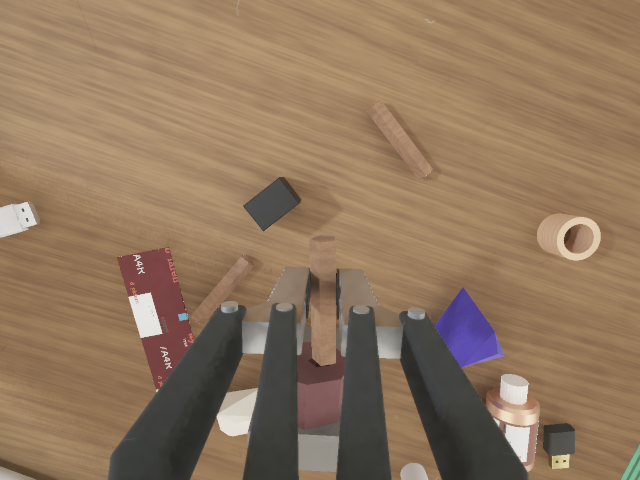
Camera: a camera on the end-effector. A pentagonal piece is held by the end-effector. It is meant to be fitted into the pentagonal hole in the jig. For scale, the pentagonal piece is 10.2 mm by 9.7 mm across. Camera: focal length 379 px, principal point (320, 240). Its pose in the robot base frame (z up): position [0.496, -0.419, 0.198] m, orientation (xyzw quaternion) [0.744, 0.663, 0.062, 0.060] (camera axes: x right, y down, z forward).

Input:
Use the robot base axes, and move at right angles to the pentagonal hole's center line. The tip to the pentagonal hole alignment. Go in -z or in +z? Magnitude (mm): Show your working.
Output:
Move right ≈ -1.9 mm, along [0.18, 0.98, 0.06]
Move away from the camera ≈ 9.3 mm, along [0.01, 0.06, -1.00]
z: -1.9 × 0.06 + 9.3 × -1.0 = -9.4 mm
=> -z, 9.4 mm
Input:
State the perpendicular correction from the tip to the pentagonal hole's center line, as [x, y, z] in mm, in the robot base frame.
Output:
[-0.2, -1.3, -9.4]
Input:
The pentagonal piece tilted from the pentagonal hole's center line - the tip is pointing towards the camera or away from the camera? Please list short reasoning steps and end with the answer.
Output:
If it were straight, the pentagonal piece would be seen about 63° from end-on
It's seen about 55° from end-on
Its back end leans 63 - 55 = 8° towards the camera, so its tip points away from the camera
=> away
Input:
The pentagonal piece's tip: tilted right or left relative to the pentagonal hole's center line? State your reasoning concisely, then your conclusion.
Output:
Tip at (325, 359)
50 mm back along its center line: (323, 242)
If it were straight, that would be at (334, 238)
The difference has a component of 10.5 px left
At about 2.67 px/mm, that's 10.5 / 2.67 = 3.9 mm
Its back end leans asin(3.9 / 50) = 4° that way, so its tip points right
=> right
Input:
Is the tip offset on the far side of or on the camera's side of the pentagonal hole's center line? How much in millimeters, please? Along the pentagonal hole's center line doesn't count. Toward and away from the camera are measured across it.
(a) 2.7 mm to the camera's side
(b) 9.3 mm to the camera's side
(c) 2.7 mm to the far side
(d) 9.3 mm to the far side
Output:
b
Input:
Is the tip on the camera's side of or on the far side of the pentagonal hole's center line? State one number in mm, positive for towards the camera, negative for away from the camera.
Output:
9.3
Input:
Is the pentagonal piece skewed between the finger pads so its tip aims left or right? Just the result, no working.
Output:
right
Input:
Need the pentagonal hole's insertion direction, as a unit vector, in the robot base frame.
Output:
[0.98, -0.18, 0.00]
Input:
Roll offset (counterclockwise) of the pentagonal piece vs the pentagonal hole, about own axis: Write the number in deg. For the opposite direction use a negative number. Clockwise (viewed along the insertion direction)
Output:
-2
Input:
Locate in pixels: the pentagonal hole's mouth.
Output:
(320, 361)
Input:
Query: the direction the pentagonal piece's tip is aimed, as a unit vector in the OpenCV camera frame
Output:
[0.01, 0.95, 0.30]
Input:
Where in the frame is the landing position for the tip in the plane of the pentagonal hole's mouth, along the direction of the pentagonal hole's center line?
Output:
(324, 372)
